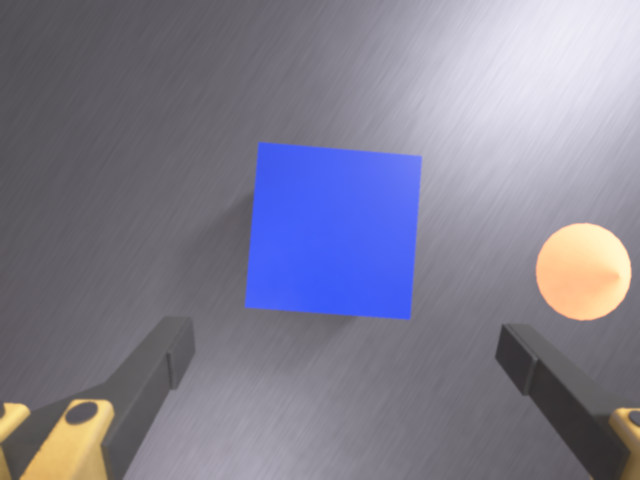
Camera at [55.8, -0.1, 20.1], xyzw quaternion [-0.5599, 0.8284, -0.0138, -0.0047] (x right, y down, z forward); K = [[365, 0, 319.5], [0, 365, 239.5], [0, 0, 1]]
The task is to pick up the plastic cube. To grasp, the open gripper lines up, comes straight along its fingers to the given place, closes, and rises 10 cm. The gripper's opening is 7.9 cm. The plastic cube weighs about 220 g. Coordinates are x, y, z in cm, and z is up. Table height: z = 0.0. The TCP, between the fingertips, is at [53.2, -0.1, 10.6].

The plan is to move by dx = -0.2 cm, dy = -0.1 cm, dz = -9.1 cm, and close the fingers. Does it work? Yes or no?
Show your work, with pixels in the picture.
Open fingertips: [254, 294] and [409, 298]
Their height above the table: 1.5 cm
Way in: clear.
The fingers overlap it by 1.8 cm from their tips.
Width at the pads: 6.2 cm
Once gripped, the pads press on it head-on.
Weight: about 220 g
Center of mass: [330, 233]
The pads can hold that.
Answer: Yes

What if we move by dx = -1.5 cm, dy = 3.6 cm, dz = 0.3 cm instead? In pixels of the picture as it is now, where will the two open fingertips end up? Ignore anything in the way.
[76, 448] and [397, 452]

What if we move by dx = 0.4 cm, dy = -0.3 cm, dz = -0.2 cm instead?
[202, 315] and [497, 321]

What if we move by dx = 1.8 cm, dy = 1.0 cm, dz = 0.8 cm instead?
[116, 288] and [448, 296]

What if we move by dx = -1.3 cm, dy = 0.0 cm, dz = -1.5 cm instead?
[226, 361] and [487, 366]

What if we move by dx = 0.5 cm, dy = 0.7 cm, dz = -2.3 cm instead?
[191, 309] and [436, 315]

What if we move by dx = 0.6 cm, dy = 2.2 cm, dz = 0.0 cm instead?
[103, 345] and [410, 351]

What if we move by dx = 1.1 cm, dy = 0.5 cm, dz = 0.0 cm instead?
[159, 302] and [462, 308]

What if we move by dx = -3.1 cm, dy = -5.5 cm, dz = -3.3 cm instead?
[404, 335] and [625, 339]
